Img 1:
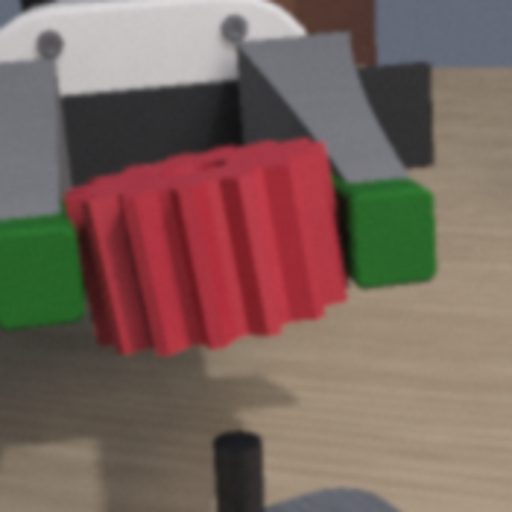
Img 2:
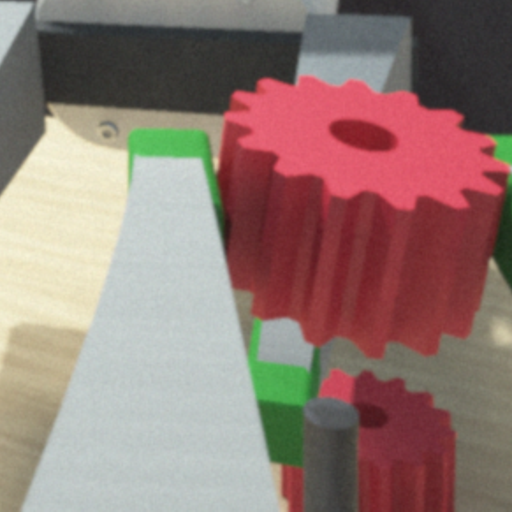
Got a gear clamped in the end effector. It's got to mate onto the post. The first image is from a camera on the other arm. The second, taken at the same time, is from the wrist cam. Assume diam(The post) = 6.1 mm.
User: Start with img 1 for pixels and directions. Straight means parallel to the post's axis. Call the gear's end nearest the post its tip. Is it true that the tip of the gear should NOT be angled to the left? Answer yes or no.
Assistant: no
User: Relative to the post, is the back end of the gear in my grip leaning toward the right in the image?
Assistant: No
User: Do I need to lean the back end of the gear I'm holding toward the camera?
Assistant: Yes.
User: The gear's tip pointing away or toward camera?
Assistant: toward
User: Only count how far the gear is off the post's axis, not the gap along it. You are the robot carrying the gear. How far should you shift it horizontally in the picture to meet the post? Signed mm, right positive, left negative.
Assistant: +1 mm
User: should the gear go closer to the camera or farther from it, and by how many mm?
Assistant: farther from the camera, 1 mm
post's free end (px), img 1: (237, 441)
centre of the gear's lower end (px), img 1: (223, 312)
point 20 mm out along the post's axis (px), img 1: (229, 283)
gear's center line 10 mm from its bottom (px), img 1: (206, 227)
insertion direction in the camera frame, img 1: [0.04, 0.92, 0.39]
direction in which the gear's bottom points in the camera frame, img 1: [0.18, 0.94, 0.30]
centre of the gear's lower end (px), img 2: (338, 270)
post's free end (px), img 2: (330, 412)
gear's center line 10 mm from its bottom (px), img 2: (353, 190)
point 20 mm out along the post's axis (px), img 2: (331, 245)
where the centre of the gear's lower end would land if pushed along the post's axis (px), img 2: (337, 409)
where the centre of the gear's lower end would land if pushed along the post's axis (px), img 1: (230, 444)
